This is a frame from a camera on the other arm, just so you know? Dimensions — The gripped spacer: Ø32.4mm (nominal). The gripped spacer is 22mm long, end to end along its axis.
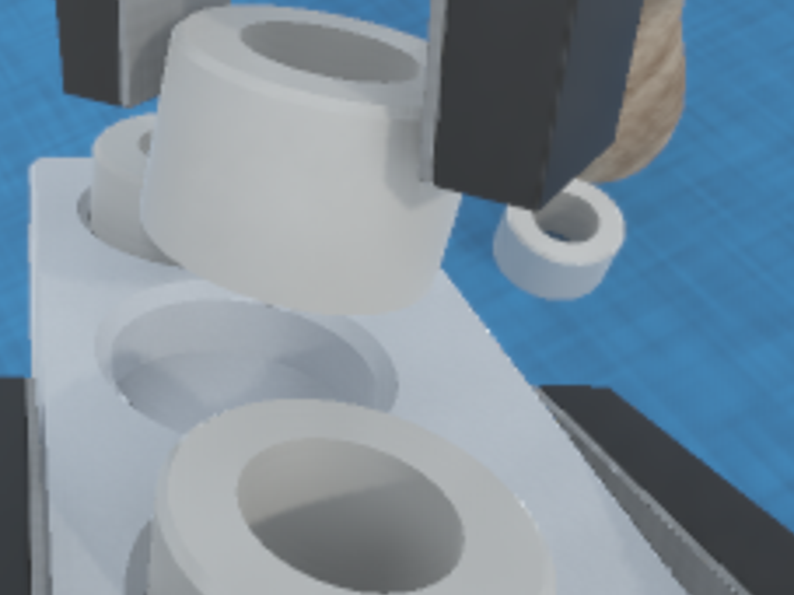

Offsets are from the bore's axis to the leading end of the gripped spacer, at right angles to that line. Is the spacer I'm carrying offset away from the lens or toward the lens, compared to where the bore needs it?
It's offset toward the lens.
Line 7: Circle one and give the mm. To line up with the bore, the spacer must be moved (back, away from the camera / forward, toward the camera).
Back, away from the camera, 5.9 mm
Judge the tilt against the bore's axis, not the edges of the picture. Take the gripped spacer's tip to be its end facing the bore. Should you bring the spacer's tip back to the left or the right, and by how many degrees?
The right, 6°
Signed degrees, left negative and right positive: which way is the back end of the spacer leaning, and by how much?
+6°
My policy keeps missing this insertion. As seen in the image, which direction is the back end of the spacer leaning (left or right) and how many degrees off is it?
Right, 6 degrees
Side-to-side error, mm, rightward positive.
3.1 mm
